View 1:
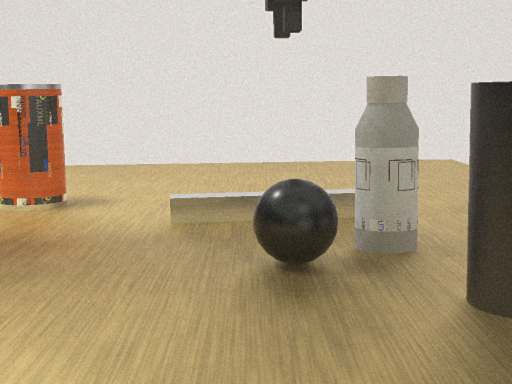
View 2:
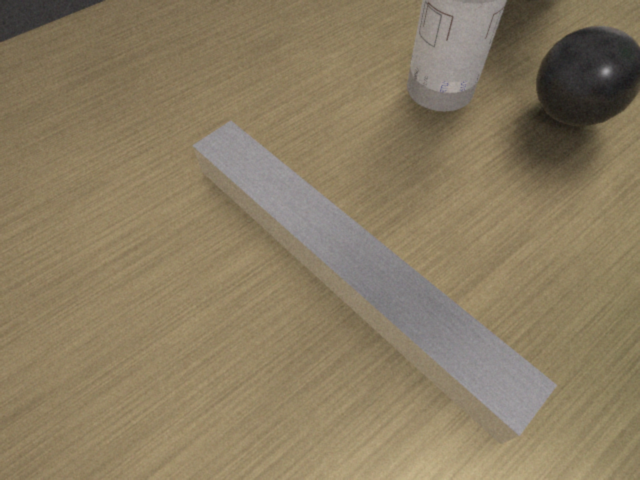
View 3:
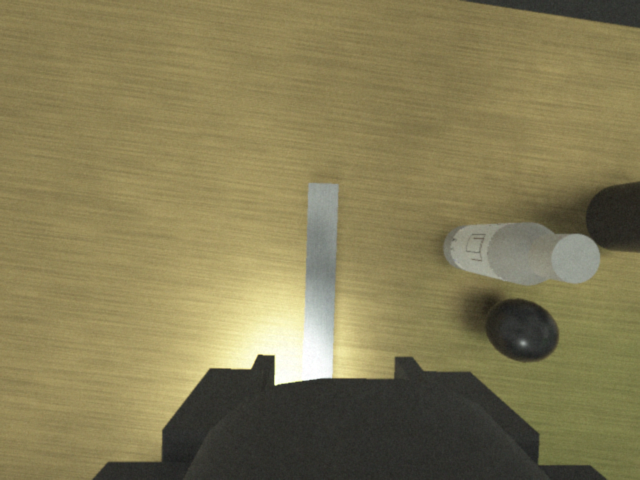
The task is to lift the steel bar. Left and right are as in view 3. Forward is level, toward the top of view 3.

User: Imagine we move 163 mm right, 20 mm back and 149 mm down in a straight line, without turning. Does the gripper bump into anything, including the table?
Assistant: Yes.
